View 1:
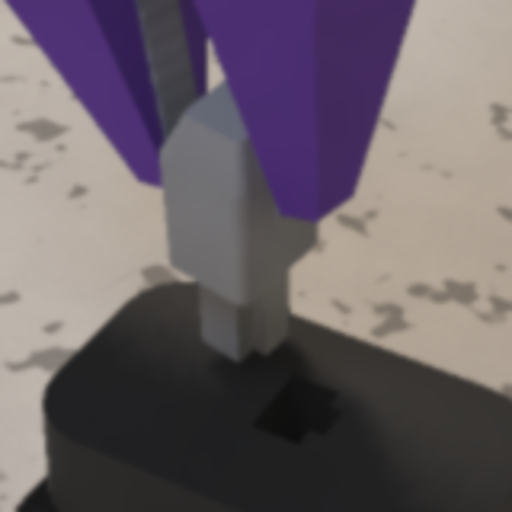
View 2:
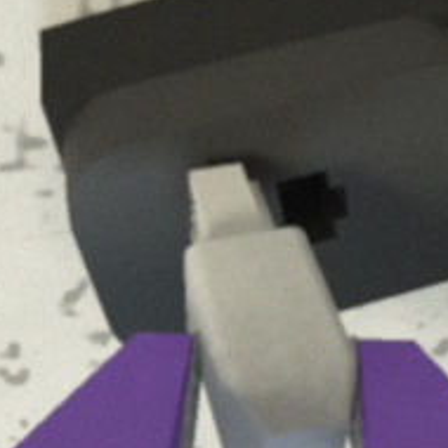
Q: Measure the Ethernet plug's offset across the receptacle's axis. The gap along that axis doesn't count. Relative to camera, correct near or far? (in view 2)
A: Far
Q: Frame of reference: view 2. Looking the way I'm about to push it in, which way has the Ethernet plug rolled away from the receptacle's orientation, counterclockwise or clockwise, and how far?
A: Clockwise, 10°.
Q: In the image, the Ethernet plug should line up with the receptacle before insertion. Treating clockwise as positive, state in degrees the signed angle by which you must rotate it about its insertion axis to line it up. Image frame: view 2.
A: -10°
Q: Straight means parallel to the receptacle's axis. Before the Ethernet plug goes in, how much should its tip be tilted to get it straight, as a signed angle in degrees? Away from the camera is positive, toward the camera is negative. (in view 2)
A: +8°
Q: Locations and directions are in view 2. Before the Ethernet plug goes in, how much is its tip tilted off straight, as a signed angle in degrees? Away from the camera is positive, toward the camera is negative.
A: -8°
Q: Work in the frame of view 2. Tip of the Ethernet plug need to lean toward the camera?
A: No
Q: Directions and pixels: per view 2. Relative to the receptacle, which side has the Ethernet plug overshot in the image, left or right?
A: Left
